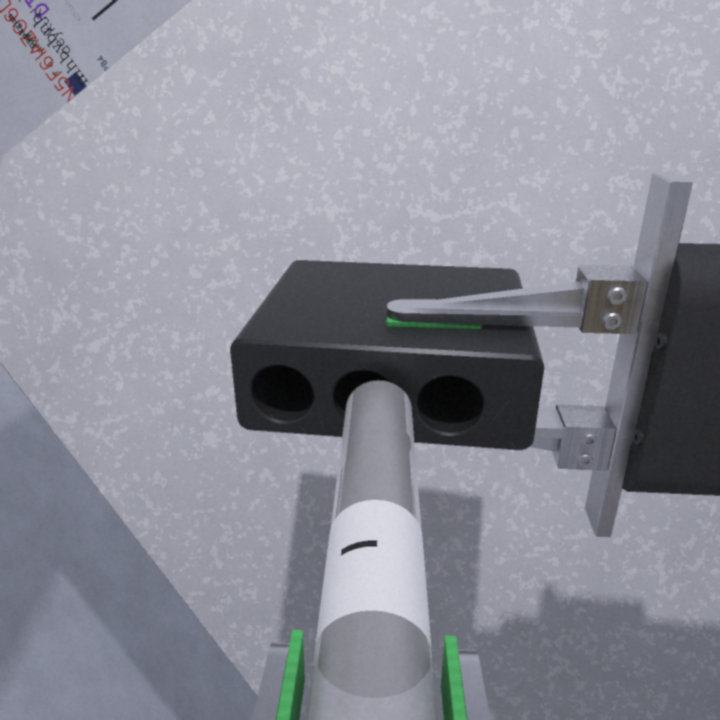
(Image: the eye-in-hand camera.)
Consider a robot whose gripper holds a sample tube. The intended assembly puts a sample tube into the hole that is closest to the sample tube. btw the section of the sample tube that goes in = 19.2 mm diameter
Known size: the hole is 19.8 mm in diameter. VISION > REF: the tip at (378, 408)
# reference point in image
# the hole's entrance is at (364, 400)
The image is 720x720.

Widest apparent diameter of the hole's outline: 65 px
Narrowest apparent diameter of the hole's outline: 55 px
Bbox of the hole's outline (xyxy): [332, 371, 396, 427]
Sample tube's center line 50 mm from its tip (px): (376, 511)
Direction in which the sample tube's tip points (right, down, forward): [0.04, -0.38, 0.92]
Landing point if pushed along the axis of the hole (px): (381, 398)
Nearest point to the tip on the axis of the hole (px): (361, 411)
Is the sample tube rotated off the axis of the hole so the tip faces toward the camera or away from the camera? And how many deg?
Away, 5.1°
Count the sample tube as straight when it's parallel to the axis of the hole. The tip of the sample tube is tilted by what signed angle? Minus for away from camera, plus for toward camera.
-5.1°
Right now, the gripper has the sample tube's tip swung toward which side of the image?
Left
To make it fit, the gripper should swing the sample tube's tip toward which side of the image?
Right
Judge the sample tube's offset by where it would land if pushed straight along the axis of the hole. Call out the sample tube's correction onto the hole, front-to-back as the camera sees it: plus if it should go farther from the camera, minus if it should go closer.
+2 mm
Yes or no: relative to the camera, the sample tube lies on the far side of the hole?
No
